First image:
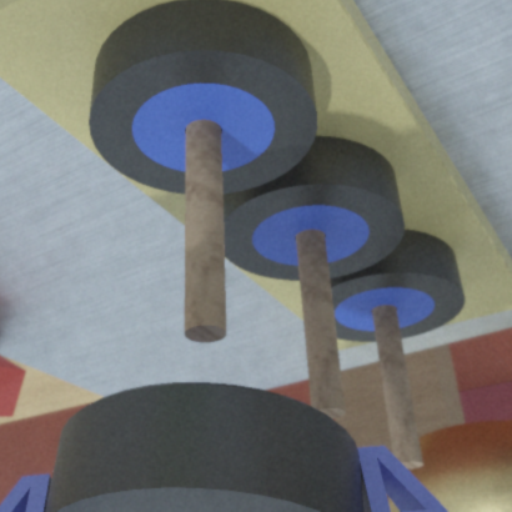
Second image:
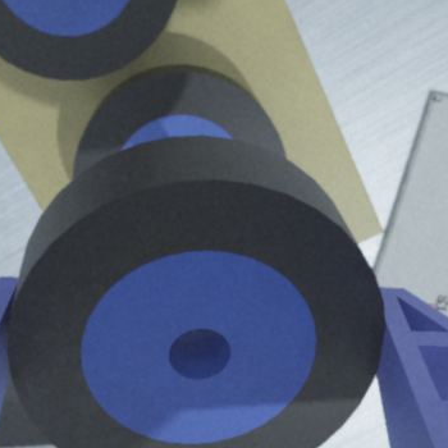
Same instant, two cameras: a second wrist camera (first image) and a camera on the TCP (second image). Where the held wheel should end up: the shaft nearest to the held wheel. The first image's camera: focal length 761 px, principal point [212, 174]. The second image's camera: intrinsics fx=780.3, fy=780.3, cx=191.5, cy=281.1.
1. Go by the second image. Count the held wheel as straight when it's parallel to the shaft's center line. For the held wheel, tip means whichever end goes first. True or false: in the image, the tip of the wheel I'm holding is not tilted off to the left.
False
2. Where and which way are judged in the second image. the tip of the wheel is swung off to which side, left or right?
left
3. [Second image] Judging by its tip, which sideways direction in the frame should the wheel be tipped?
Right
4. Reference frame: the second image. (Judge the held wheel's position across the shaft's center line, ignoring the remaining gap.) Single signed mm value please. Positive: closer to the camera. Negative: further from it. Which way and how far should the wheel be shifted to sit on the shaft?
-1.3
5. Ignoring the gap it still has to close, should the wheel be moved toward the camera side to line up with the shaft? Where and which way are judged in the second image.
No
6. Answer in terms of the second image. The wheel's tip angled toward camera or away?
toward
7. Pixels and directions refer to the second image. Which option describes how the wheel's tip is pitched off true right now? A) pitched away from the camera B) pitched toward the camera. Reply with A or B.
B
